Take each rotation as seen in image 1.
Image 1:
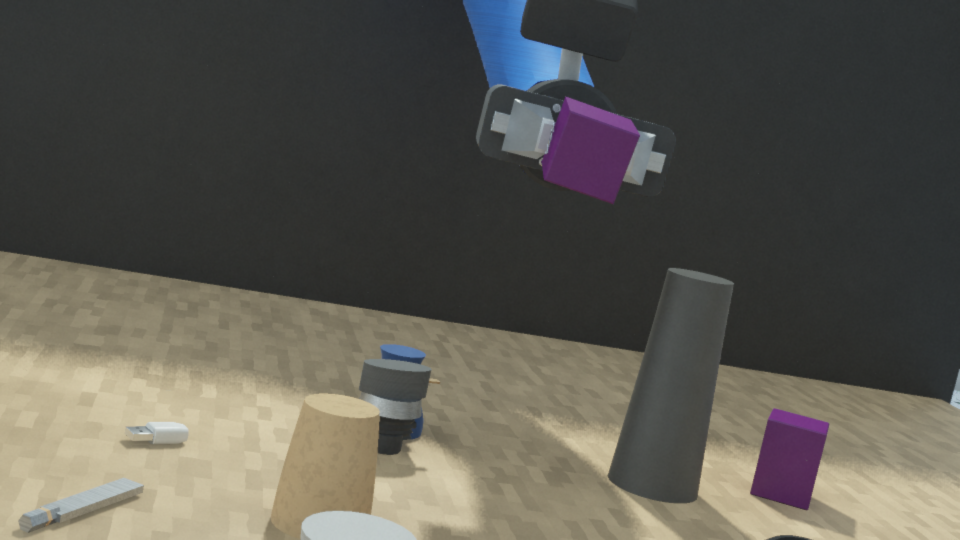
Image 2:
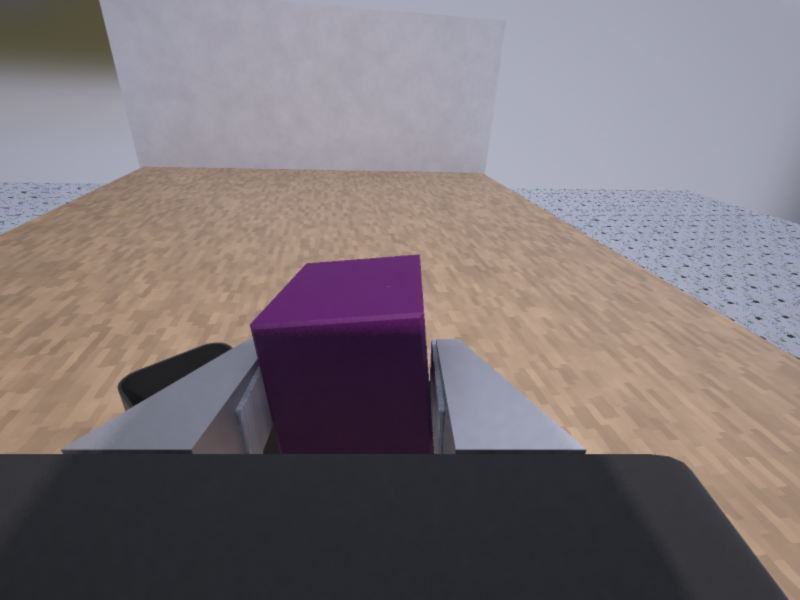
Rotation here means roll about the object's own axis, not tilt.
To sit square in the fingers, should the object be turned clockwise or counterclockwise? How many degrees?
Counterclockwise, 5°
